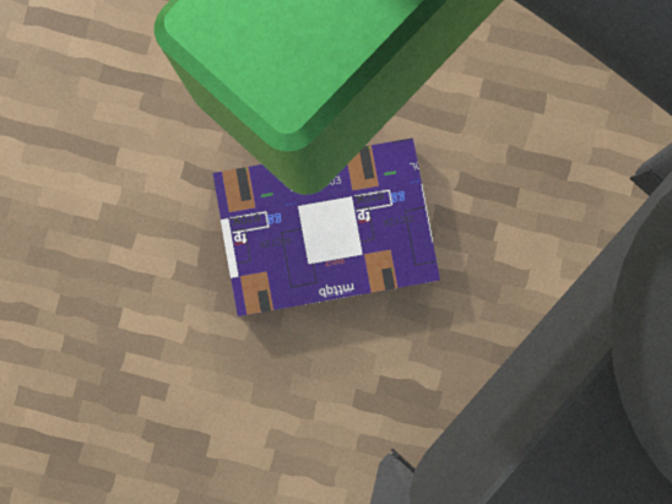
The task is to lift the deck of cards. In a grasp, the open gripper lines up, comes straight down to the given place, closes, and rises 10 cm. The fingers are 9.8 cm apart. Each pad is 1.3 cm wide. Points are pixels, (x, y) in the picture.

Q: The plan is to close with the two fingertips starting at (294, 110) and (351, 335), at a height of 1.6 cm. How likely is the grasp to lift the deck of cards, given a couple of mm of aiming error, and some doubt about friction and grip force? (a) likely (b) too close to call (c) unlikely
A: b
